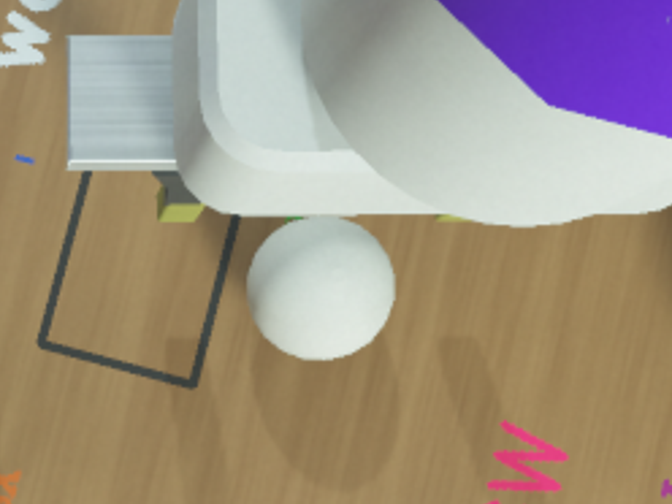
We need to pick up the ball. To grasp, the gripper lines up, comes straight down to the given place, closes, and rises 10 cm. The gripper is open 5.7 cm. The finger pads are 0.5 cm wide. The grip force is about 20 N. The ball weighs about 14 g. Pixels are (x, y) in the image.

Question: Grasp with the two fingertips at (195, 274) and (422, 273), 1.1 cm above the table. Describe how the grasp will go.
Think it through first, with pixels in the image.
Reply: Way in: clear.
The fingers overlap it by 2.4 cm from their tips.
Width at the pads: 3.4 cm
Once gripped, the pads press on it about 10° from head-on.
Weight: about 14 g
Center of mass: (319, 288), 0.5 cm horizontally from the middle of where it's gripped
The pads can hold that.
Answer: It's held firmly, and lifts cleanly.
